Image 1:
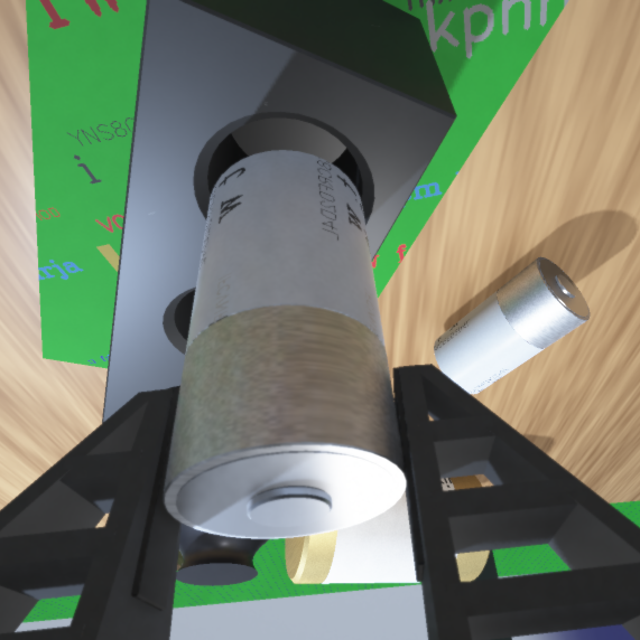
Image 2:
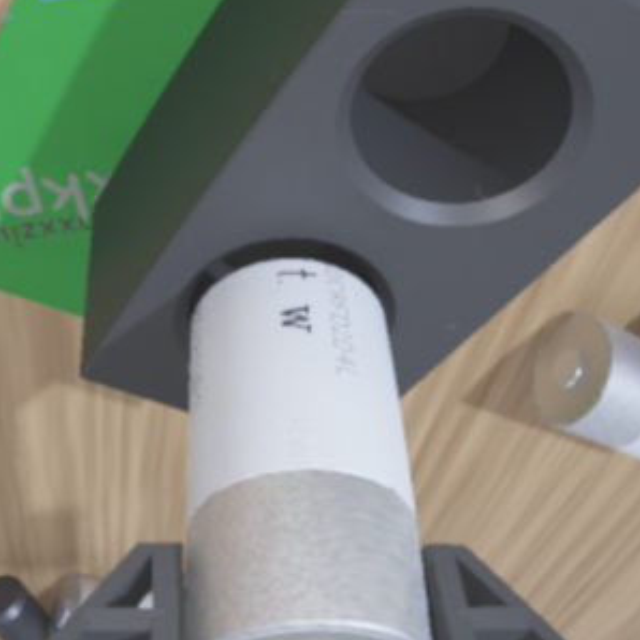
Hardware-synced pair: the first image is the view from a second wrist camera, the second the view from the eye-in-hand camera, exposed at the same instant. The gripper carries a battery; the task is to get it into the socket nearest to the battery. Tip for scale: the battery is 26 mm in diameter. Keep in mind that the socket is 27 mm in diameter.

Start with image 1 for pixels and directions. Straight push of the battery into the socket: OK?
No. Swing the battery's rear end 2.1° to the left, pivoting on its tip. Shift the battery 2 mm nearer to the camera. Then push it straight in.
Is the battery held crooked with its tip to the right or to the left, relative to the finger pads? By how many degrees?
Left, 2.0°
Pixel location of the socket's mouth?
(286, 197)
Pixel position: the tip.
(288, 216)
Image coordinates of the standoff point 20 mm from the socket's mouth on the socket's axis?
(282, 276)
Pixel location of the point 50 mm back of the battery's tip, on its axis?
(290, 501)
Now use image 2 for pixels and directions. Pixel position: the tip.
(288, 331)
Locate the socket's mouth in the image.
(285, 323)
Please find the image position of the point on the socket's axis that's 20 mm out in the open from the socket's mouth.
(298, 436)
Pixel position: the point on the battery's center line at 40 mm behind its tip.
(304, 594)
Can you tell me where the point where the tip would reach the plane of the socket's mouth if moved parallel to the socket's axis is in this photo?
(286, 314)
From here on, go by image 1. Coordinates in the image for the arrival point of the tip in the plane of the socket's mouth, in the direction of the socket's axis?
(288, 205)
